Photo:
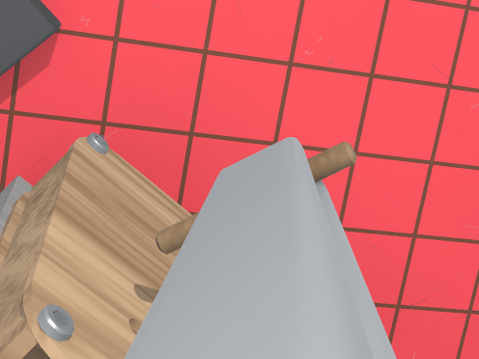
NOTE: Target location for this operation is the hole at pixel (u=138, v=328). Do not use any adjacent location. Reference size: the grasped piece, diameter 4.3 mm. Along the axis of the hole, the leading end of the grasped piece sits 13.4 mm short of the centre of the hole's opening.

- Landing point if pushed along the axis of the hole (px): (107, 296)

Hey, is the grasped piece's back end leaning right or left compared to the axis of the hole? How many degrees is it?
19 degrees right
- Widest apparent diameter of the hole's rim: 26 px
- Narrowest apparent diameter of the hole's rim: 12 px
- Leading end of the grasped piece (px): (160, 244)

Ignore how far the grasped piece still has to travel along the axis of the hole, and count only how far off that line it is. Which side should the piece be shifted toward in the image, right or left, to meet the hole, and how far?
Right, 8 mm

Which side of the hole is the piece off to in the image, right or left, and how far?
Left, 8 mm
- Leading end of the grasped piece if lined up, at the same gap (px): (191, 276)
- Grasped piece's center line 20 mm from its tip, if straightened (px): (238, 165)

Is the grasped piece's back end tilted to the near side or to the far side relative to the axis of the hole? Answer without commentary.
Near side

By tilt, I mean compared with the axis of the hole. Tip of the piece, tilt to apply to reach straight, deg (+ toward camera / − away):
3°
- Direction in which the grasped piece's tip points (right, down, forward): [-0.89, 0.45, 0.10]
